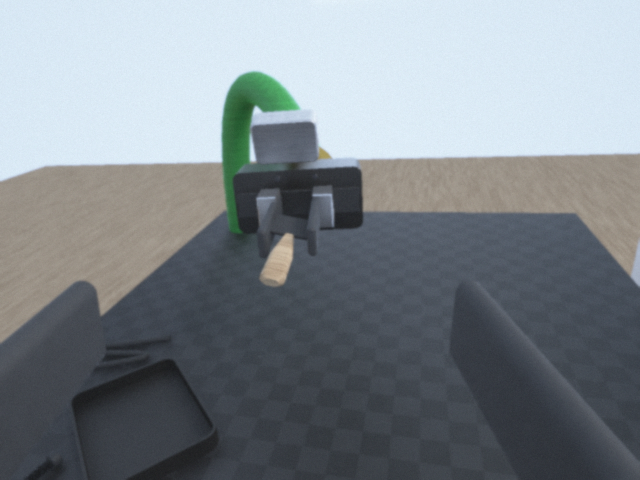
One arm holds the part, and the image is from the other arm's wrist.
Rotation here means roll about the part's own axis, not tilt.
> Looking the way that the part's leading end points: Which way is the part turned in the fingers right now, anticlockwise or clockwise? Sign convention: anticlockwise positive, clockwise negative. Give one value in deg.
13
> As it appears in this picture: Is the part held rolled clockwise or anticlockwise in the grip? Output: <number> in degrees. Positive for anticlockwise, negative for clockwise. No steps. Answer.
-13
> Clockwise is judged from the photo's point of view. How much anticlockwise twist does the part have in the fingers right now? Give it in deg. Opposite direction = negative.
-13
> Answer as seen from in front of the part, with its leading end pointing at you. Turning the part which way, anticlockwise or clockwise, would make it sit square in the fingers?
anticlockwise
